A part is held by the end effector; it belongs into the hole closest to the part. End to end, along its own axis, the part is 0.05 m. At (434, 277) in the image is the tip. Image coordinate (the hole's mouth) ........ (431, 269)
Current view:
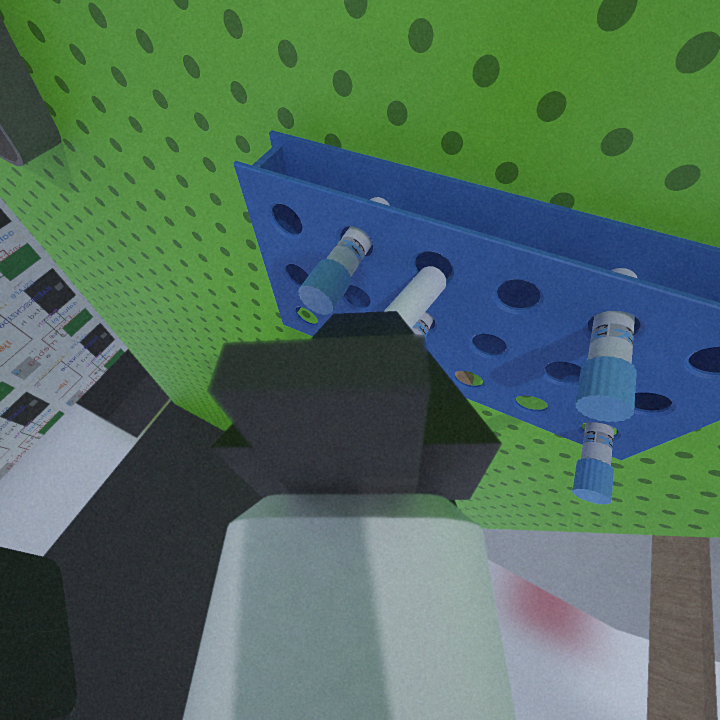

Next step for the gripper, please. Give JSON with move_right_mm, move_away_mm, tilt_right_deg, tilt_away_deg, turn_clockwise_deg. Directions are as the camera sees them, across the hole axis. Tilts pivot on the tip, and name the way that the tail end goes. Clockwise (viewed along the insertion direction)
{"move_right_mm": -1.9, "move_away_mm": -1.6, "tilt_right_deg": 12, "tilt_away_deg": -3, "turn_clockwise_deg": 0}
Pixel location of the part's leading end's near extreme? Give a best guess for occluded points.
(438, 269)
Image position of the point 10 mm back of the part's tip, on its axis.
(417, 296)
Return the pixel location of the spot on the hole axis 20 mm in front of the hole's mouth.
(409, 313)
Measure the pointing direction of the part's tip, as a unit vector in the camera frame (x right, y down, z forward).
[0.61, -0.69, 0.39]
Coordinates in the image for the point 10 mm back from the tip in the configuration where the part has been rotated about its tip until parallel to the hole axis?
(423, 298)
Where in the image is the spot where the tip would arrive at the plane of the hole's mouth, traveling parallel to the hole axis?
(435, 275)
